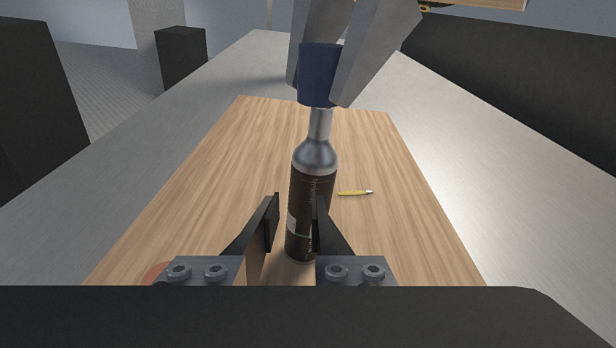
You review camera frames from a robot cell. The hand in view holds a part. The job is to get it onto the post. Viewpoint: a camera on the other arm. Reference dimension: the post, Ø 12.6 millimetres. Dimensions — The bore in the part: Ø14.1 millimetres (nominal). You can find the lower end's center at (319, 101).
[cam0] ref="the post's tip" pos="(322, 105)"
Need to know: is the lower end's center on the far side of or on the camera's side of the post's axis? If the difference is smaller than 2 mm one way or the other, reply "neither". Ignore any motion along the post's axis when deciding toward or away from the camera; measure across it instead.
Camera's side
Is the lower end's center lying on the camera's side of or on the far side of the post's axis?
Camera's side
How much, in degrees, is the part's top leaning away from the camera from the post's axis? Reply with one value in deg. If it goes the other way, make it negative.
3
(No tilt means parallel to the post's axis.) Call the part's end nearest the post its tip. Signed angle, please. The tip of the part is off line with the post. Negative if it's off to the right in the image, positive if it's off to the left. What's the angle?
-4°
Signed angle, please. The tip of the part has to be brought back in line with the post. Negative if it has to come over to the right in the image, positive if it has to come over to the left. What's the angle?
4°
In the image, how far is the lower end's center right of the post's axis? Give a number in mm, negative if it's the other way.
-2
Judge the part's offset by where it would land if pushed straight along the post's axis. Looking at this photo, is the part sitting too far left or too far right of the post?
It's sitting too far left.
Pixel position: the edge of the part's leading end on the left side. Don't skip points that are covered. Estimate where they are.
(297, 100)
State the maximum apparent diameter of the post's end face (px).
24 px
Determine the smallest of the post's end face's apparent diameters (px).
8 px
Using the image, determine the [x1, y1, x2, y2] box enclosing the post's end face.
[311, 101, 334, 109]
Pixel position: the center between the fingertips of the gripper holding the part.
(314, 96)
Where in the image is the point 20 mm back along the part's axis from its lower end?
(322, 46)
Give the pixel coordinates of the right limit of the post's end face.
(334, 107)
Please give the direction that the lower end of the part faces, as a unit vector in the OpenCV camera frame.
[-0.04, 0.87, 0.50]
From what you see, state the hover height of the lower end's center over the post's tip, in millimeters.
13 mm
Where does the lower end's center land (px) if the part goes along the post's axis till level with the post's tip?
(315, 131)
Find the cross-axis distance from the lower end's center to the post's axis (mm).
35 mm
